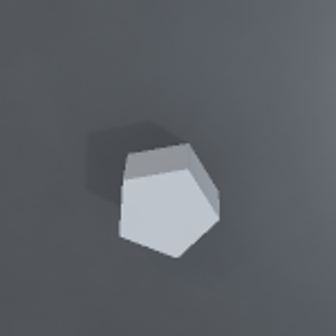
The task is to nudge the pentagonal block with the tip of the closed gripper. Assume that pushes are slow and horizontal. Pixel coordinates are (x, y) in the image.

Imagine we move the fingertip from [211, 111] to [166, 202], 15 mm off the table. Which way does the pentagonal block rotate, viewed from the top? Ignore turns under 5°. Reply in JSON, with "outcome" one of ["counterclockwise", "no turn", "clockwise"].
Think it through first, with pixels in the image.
In the image, it goes mostly down.
The center of mass is at [166, 199].
The push's line passes through the center of mass.
Pushing down, through the center of mass, slides it with almost no turn.
Answer: {"outcome": "no turn"}
